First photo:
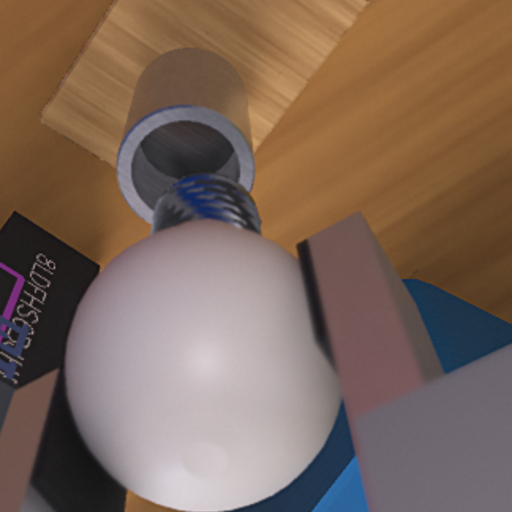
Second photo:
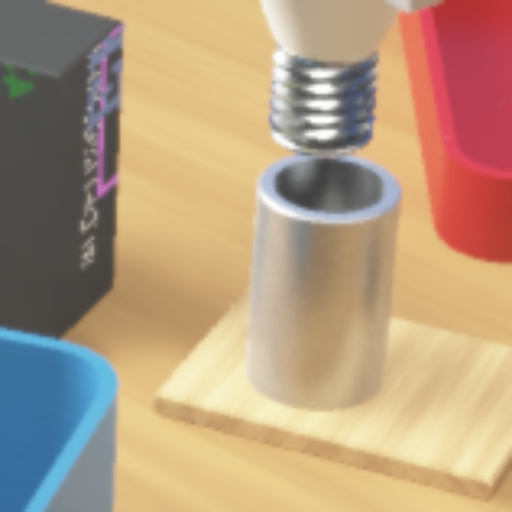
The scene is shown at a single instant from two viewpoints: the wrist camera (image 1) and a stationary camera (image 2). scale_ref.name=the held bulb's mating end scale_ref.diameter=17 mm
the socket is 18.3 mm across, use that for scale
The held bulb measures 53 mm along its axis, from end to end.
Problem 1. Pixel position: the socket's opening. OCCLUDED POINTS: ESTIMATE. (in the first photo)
(185, 172)

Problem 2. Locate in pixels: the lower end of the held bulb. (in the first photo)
(206, 219)

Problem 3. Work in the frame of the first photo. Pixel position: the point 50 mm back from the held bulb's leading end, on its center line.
(204, 442)

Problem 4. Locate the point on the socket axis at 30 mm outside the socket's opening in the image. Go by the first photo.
(179, 262)

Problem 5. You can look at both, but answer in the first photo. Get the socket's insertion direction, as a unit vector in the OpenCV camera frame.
[0.00, -0.39, 0.92]

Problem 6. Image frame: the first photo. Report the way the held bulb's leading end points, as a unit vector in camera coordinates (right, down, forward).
[0.00, -0.38, 0.92]

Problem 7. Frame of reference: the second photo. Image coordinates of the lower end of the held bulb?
(320, 134)

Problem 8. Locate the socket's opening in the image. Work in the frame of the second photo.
(329, 185)

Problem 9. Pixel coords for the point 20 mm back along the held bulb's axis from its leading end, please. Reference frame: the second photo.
(329, 19)

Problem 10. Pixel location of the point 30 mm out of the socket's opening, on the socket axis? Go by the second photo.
(342, 15)

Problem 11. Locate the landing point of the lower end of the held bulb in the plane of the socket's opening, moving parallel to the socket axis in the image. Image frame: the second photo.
(315, 197)

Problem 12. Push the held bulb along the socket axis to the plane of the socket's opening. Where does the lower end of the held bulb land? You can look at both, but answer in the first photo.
(206, 189)

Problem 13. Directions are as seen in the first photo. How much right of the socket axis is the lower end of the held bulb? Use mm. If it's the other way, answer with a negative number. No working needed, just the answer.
+3.7

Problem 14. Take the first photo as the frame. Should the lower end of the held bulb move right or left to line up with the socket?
left

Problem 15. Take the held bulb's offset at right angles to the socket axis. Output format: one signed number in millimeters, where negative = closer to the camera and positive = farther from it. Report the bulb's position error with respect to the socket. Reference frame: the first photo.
3.0

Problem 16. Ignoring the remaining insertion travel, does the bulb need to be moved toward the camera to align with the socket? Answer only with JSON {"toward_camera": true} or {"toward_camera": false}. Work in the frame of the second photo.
{"toward_camera": false}
